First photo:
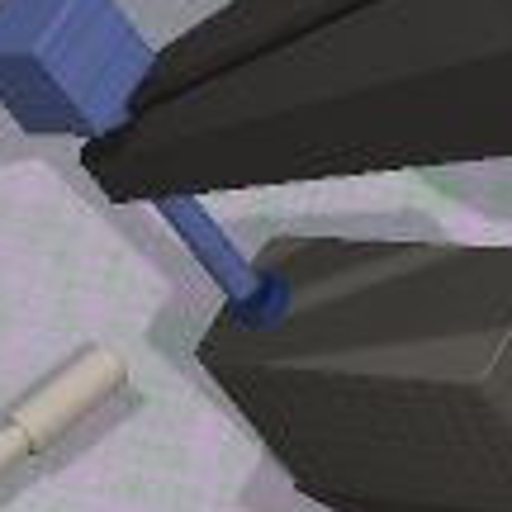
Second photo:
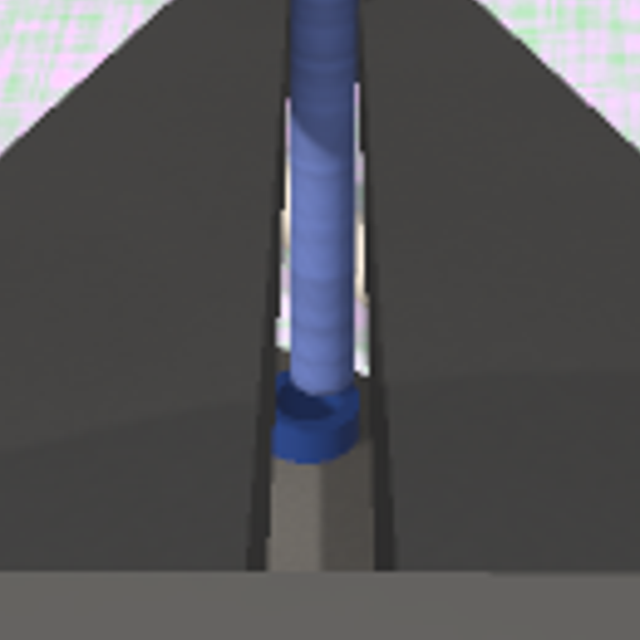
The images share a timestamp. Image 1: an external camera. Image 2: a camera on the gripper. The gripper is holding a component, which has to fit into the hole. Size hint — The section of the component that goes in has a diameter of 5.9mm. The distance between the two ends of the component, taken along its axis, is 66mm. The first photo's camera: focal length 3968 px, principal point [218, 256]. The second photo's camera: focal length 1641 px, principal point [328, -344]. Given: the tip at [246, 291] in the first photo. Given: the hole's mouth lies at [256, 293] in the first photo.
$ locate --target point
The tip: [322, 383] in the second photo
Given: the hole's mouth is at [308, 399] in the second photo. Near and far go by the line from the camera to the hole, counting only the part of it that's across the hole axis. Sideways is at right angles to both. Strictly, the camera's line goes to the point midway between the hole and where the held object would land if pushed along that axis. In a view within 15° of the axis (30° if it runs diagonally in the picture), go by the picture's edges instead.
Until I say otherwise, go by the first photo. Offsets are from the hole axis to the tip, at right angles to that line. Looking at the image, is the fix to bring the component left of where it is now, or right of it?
The fix is to bring it right.

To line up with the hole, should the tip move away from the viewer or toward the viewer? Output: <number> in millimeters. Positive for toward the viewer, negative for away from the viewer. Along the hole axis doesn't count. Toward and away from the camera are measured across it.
2
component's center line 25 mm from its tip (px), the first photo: [165, 188]
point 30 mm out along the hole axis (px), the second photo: [309, 94]
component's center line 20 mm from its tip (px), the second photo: [323, 185]
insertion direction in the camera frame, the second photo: [-0.01, 0.98, 0.19]
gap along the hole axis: 0 mm
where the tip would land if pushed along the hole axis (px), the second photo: [322, 385]
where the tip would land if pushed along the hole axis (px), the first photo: [246, 292]
